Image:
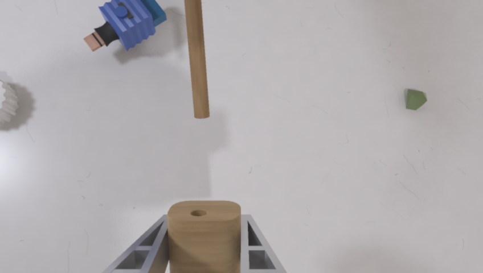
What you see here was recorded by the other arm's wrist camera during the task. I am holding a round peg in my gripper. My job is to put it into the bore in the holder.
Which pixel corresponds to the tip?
(202, 116)
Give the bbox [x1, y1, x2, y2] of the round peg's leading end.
[194, 114, 209, 118]
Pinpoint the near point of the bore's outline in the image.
(198, 215)
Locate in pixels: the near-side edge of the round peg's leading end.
(202, 118)
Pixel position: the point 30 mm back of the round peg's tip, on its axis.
(195, 32)
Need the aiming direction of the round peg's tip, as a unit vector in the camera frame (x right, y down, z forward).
[0.04, 0.95, 0.32]
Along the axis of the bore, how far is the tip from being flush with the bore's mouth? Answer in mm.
37 mm
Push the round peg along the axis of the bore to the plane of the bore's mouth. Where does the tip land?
(204, 210)
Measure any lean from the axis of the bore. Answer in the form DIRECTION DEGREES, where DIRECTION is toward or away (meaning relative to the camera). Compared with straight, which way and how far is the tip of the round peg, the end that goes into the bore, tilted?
away 7
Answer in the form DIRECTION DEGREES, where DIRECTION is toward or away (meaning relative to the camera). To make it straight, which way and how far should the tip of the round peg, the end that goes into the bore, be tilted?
toward 7
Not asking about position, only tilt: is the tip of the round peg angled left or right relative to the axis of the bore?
Right
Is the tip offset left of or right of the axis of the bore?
Right
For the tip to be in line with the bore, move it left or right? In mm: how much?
Left, 2 mm
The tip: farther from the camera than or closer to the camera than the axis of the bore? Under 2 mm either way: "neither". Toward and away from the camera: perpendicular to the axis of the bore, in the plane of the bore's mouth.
neither
